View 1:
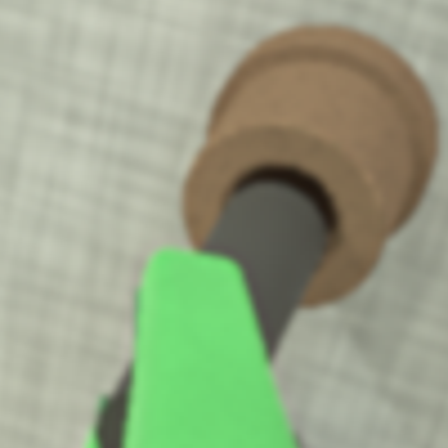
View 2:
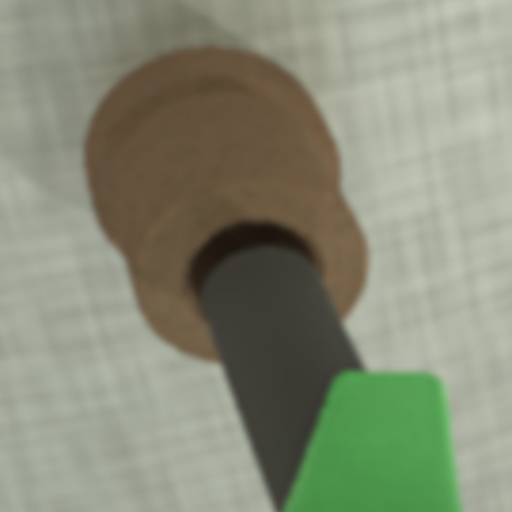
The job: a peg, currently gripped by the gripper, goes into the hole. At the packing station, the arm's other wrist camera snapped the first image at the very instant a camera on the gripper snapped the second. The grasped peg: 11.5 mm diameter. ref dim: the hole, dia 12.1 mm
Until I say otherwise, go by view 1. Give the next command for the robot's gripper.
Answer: It's lined up and straight, so push it straight in.
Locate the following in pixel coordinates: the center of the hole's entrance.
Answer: [281, 219]
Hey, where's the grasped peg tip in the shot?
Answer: [273, 233]
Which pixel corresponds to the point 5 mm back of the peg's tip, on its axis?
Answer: [261, 255]
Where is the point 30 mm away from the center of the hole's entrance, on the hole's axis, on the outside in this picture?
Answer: [201, 366]
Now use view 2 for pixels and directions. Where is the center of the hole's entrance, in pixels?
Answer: [254, 277]
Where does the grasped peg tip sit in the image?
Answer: [262, 296]
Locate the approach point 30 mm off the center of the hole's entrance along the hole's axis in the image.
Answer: [343, 486]
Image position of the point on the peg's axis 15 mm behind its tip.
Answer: [304, 395]
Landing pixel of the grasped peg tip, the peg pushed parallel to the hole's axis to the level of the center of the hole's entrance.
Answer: [254, 277]
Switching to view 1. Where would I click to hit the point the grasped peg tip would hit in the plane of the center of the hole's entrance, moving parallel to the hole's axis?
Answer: [280, 219]
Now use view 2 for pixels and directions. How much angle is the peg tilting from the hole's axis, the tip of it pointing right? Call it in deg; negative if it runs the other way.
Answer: 0.0
